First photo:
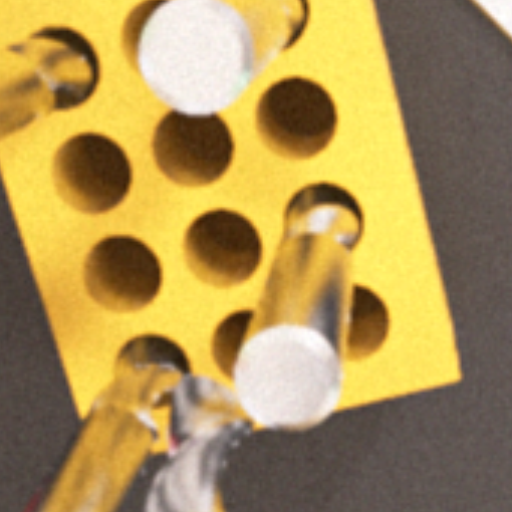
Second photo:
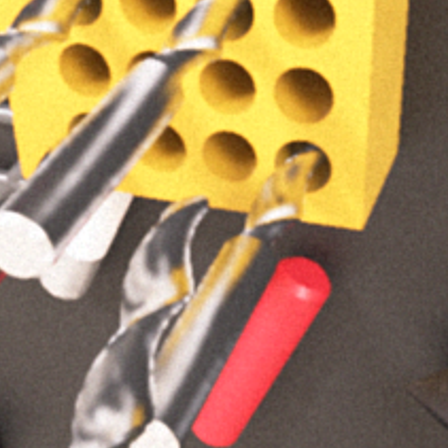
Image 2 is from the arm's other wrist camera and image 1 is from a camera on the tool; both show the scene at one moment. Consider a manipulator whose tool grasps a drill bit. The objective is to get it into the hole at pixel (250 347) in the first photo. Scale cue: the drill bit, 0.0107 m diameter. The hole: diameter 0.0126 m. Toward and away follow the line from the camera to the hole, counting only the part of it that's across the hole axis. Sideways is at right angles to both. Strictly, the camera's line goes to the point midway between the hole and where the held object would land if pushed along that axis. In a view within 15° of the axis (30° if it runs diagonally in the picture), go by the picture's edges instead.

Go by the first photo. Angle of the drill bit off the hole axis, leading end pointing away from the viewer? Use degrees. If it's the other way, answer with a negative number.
-9
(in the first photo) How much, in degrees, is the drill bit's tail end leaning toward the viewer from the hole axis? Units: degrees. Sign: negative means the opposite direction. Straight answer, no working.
-9
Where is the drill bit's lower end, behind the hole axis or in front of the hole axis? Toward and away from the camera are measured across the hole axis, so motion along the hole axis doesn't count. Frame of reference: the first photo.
In front
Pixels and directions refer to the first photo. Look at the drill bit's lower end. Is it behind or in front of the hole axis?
In front
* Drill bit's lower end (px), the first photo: [216, 401]
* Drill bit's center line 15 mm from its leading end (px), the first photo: [203, 460]
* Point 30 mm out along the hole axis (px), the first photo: [231, 404]
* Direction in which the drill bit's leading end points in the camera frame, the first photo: [0.05, -0.47, 0.88]
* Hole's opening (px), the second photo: [303, 95]
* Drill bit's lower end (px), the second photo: [184, 212]
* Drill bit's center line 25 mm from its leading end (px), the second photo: [150, 309]
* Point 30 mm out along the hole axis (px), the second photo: [256, 169]
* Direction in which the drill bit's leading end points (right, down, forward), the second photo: [0.20, -0.64, 0.74]
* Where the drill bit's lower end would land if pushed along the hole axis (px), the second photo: [273, 83]
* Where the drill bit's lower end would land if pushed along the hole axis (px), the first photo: [251, 307]
